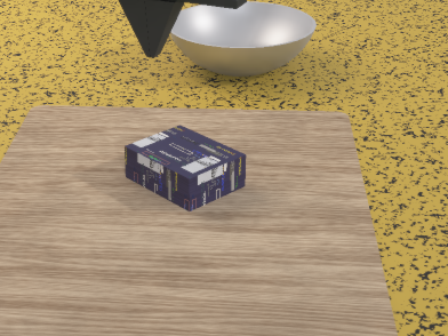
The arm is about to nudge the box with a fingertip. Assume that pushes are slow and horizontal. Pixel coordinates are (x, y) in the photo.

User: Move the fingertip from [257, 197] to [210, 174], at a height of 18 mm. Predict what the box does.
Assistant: It slides along with almost no turn.
